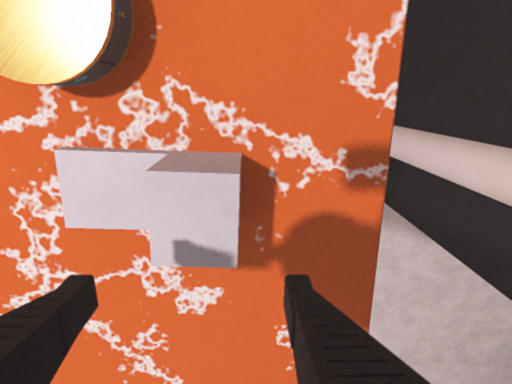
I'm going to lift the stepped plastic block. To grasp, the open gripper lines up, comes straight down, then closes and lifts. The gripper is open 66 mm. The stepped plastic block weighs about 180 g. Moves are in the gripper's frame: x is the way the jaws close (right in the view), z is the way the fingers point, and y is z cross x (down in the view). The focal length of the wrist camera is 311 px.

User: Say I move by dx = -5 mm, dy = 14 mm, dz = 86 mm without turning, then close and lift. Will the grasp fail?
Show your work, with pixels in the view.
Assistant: Open fingertips: [154, 228] and [259, 229]
Their height above the table: 31 mm
Way in: clear.
The fingers overlap it by 30 mm from their tips.
Width at the pads: 46 mm
Once gripped, the pads press on it head-on.
Weight: about 180 g
Center of mass: [179, 199], 24 mm horizontally from the middle of where it's gripped
The pads can hold that.
Answer: No
